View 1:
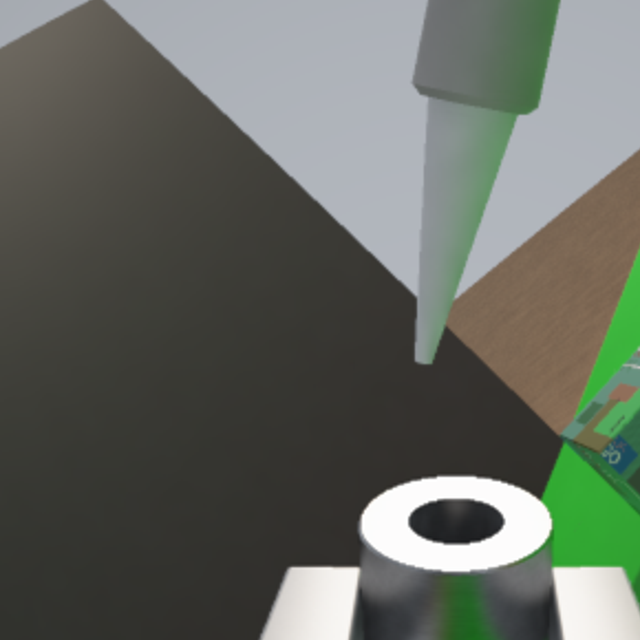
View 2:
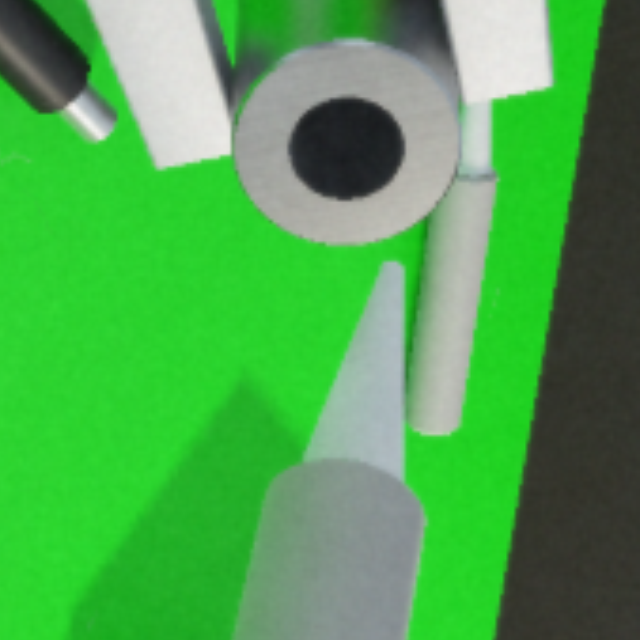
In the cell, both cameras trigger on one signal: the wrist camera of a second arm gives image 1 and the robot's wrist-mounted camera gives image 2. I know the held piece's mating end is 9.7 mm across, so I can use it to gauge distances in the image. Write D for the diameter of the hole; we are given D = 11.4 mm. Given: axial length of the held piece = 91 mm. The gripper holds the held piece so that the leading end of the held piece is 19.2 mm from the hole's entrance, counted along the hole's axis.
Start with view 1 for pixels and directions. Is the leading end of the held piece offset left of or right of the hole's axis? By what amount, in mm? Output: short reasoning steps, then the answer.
Tip at (423, 361), hole at (456, 520)
Gap along the axis ≈ 19.2 mm
Pushed straight in, it lands at (425, 514)
Its miss has a component of 30.9 px left
Scale that way ≈ 8.58 px/mm
Offset = 30.9 / 8.58 = 3.6 mm
Answer: Left, 3.6 mm
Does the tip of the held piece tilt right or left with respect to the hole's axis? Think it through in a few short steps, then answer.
Tip at (423, 361)
30 mm back along its center line: (476, 90)
If it were straight, that would be at (420, 87)
The difference has a component of 55.9 px right
At about 9.72 px/mm, that's 55.9 / 9.72 = 5.8 mm
Its rear end leans asin(5.8 / 30) = 11° that way, so its tip points left
Answer: Left
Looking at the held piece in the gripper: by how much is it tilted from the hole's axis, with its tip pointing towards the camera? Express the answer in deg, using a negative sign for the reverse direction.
6
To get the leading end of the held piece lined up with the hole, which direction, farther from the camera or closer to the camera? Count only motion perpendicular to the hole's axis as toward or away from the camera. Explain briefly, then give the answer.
View 1: tip at (423, 361), hole at (456, 520)
View 2: tip at (392, 268), hole at (346, 149)
Let g be the gap along the axis, d the offset away from view 1's camera, and s the offset to the right in view 1
s ≈ -3.6 mm
In view 1 it looks 17.4 mm out along the axis: 0.87 g + 0.49 d + 0.01 s = 17.4
In view 2 it looks 10.6 mm out along the axis: 0.52 g + 0.84 d + 0.17 s = 10.6
Solving: g = 19.2 mm, d = 1.4 mm
Answer: Closer
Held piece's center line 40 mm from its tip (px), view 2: (324, 614)
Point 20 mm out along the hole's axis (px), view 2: (350, 268)
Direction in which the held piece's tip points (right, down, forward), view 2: [0.16, -0.81, 0.56]
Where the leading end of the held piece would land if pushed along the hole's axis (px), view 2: (385, 154)
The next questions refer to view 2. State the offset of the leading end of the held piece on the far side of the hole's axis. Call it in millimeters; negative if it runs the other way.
0.8
